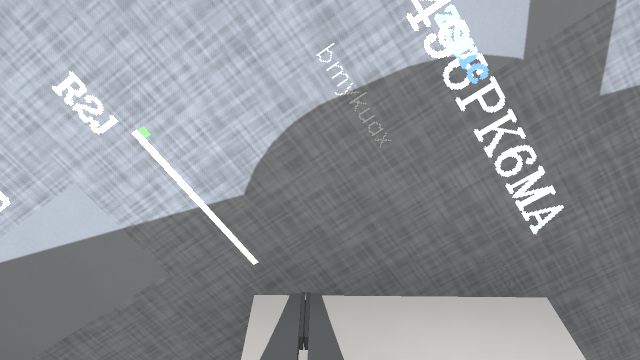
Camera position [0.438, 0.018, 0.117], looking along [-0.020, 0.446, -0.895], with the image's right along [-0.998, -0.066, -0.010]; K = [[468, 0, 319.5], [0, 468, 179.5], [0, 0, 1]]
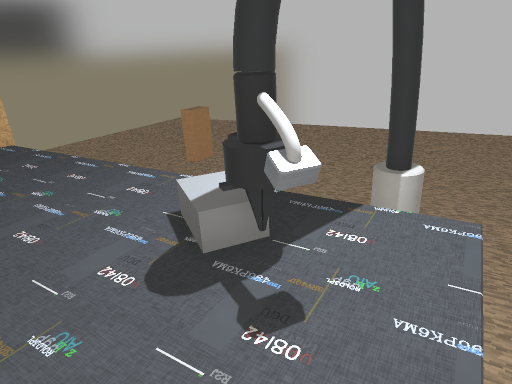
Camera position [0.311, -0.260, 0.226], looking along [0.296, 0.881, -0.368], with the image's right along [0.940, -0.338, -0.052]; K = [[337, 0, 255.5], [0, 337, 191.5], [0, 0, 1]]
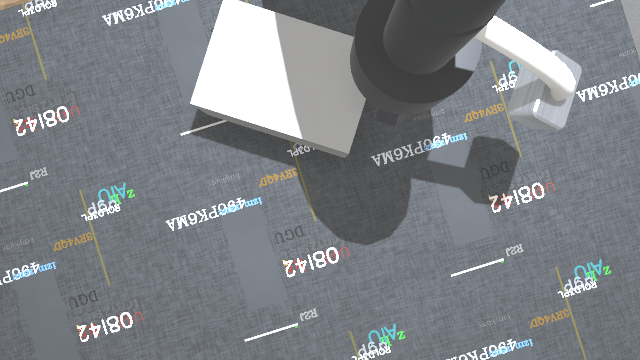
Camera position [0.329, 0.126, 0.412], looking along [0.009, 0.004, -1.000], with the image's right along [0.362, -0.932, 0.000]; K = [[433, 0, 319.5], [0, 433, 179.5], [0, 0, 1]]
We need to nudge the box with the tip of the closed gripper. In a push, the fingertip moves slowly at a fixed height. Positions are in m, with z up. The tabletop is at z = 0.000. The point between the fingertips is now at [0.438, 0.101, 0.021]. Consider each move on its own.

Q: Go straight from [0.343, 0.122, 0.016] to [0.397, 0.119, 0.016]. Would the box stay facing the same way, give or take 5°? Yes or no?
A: No

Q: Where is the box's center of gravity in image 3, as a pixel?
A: [288, 82]

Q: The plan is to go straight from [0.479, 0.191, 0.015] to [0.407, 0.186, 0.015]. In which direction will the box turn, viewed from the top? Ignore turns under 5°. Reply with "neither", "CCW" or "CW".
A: neither

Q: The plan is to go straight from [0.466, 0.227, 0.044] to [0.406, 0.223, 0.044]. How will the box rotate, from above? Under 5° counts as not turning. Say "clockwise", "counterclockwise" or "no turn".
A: counterclockwise

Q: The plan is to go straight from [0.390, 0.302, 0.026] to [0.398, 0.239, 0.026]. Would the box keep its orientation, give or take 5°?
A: Yes.
